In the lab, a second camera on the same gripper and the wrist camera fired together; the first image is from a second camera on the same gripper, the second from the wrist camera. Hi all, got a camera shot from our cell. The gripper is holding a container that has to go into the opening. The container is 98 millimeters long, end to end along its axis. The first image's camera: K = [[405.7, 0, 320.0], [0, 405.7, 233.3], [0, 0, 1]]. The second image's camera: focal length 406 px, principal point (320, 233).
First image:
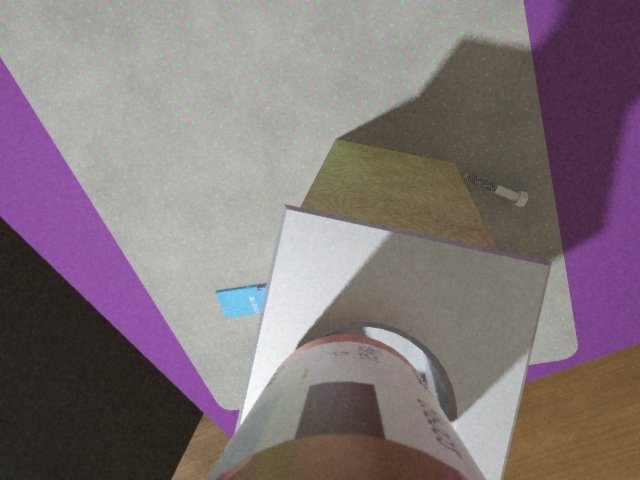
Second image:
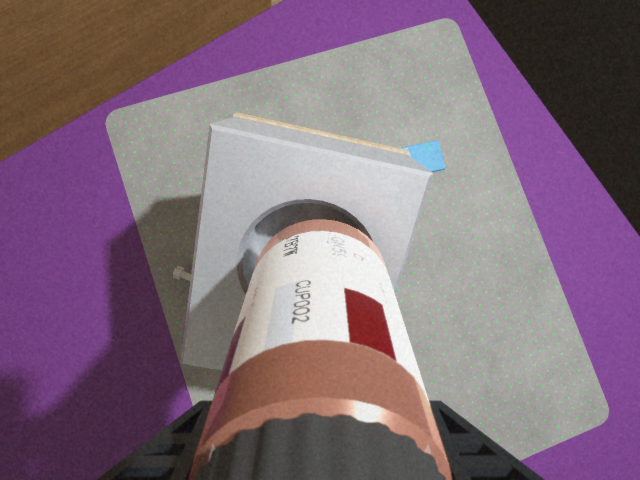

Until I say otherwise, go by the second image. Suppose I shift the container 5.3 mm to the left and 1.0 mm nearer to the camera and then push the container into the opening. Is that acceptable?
No. Swing the container's rear end 4° nearer to the camera, pivoting on its leading end. Then make that move, and slide it straight in.
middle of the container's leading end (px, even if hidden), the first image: (346, 420)
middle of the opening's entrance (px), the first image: (363, 413)
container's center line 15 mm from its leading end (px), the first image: (346, 443)
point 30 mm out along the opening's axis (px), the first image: (369, 471)
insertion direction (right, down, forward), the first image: [0.06, 0.00, 1.00]
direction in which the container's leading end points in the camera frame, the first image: [0.06, 0.06, 1.00]
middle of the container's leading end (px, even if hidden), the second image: (320, 278)
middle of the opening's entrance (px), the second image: (307, 267)
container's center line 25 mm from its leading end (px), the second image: (320, 316)
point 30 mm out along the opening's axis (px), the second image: (304, 305)
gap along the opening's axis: 7.3 mm
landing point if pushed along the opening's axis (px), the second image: (320, 270)
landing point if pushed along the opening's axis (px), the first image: (346, 409)
